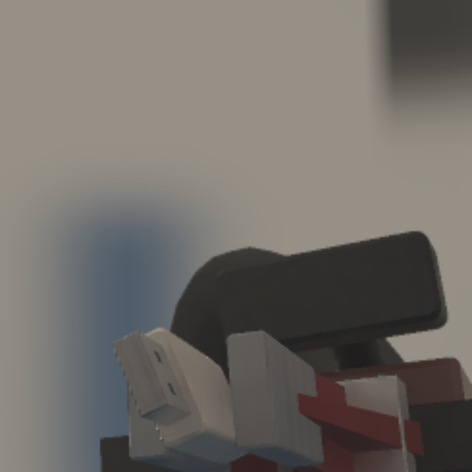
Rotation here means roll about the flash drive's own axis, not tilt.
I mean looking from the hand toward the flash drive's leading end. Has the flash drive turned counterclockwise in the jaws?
no
